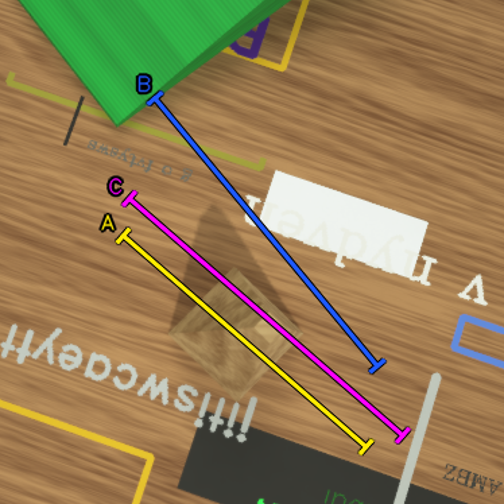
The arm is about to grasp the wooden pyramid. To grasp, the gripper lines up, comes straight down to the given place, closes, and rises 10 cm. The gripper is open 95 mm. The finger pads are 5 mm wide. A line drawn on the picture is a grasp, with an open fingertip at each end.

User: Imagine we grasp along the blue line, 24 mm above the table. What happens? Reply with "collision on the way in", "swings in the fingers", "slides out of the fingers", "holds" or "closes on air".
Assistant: closes on air
